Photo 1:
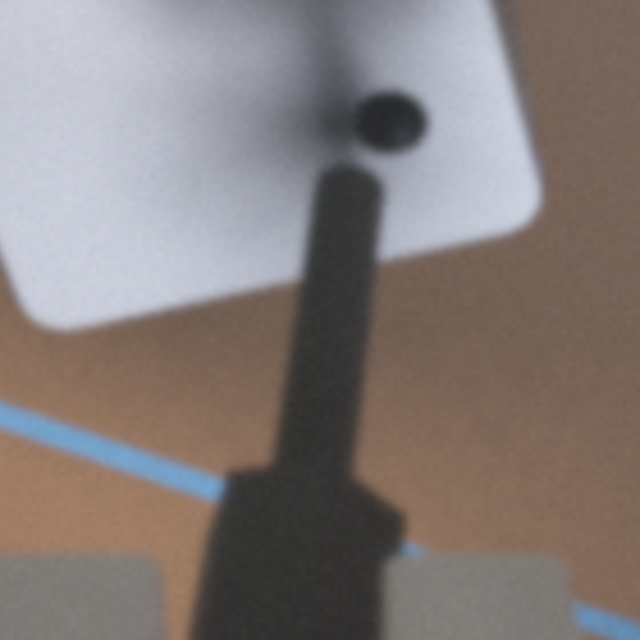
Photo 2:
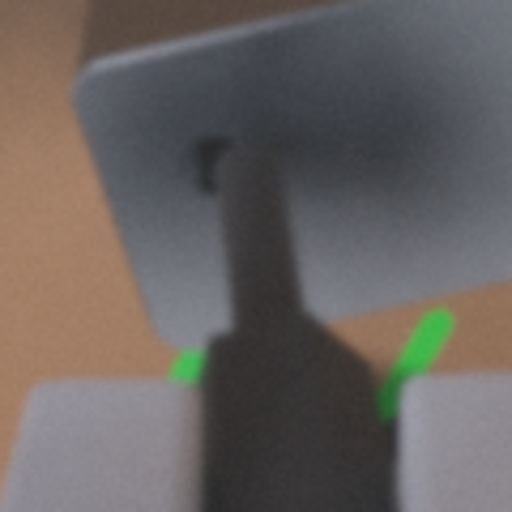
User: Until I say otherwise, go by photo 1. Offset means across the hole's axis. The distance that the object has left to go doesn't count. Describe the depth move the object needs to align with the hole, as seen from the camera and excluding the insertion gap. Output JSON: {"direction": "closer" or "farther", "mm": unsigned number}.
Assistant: {"direction": "closer", "mm": 3}
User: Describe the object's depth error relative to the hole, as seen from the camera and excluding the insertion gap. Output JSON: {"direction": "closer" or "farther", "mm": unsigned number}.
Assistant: {"direction": "farther", "mm": 3}
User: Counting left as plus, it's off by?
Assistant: 3 mm
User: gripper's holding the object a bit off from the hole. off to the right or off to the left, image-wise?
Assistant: to the left
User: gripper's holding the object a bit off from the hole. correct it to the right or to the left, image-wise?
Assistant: to the right
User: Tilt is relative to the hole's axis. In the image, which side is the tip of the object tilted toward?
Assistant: Right
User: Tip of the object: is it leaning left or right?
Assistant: Right.
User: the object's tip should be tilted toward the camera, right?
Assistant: no
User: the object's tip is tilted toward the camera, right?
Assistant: yes
